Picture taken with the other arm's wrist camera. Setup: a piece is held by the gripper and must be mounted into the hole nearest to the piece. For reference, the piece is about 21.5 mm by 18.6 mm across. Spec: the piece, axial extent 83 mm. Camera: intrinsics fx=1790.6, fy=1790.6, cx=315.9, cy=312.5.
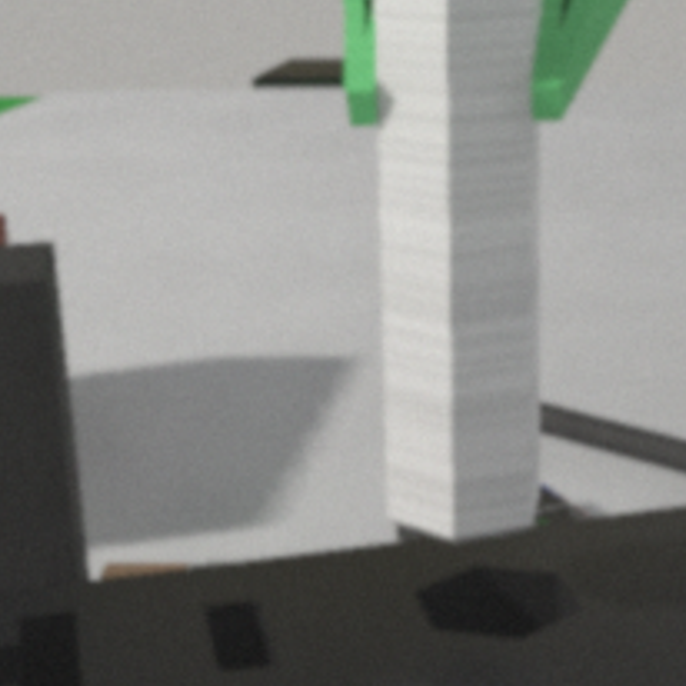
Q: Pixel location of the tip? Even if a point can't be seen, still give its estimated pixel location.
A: (464, 513)
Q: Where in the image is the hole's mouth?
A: (497, 600)
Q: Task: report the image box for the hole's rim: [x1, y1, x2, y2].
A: [416, 566, 580, 638]
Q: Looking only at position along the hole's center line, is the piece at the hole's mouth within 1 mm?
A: No
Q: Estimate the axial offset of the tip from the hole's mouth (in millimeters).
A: 11 mm
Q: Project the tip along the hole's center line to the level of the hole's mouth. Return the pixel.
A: (468, 592)
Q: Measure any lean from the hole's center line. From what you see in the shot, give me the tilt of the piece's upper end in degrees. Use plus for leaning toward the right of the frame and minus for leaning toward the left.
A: 1.6°
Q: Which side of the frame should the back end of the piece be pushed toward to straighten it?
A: Left
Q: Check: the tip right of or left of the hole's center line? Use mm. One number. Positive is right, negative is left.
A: -4
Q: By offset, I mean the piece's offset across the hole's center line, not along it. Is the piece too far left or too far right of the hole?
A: left
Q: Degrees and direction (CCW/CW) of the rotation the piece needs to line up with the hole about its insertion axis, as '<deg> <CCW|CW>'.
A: 21.7 CCW
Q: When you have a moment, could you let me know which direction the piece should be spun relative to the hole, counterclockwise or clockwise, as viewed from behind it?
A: Counterclockwise
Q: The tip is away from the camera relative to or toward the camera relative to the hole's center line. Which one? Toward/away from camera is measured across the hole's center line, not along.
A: Away
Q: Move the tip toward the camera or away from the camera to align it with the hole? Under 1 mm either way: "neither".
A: Toward
